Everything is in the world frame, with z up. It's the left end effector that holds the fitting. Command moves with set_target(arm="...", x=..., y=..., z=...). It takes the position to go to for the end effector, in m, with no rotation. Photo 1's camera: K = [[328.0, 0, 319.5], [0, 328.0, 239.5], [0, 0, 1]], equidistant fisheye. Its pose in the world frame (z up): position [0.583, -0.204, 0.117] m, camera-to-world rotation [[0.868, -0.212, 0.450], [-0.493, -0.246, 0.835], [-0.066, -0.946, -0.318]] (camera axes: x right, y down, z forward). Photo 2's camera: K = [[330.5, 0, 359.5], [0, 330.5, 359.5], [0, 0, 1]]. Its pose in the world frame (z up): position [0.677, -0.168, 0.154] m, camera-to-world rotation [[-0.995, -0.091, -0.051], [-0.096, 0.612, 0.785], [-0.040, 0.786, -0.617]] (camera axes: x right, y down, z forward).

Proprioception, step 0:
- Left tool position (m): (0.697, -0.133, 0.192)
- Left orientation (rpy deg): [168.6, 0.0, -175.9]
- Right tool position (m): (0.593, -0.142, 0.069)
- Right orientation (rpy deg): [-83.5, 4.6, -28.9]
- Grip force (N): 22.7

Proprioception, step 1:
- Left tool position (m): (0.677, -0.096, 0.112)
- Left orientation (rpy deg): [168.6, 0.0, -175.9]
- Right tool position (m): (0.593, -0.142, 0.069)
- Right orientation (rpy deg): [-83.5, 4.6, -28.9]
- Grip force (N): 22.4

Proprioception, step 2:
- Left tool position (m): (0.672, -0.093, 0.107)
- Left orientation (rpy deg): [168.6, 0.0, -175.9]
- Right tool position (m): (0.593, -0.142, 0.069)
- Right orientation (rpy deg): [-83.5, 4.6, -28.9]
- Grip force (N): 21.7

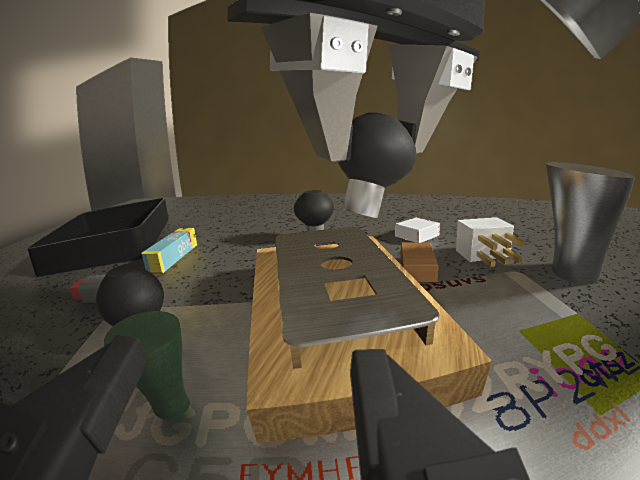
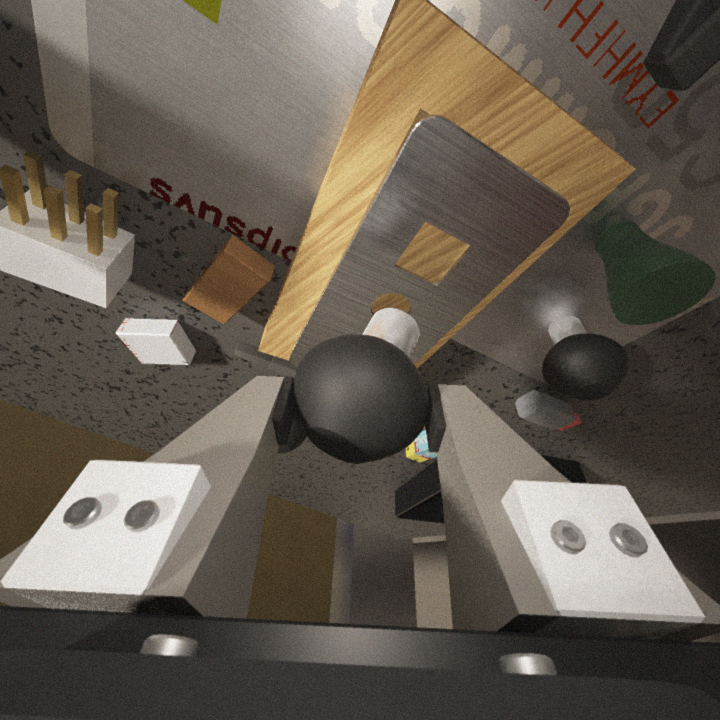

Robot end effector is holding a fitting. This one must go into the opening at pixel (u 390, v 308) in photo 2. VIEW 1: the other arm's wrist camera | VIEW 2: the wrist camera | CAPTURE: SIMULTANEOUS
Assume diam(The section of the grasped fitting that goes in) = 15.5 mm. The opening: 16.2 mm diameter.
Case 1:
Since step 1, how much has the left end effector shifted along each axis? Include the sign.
(-0.005, 0.003, -0.005)
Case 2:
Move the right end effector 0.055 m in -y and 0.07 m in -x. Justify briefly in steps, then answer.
Now at (0.593, -0.142, 0.069)
Move by (-0.070, -0.055, 0.000)
x: 0.593 - 0.070 = 0.523
y: -0.142 - 0.055 = -0.197
z: 0.069 + 0.000 = 0.069
=> set_target(arm="right", x=0.523, y=-0.197, z=0.069)
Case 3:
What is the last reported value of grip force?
21.7 N
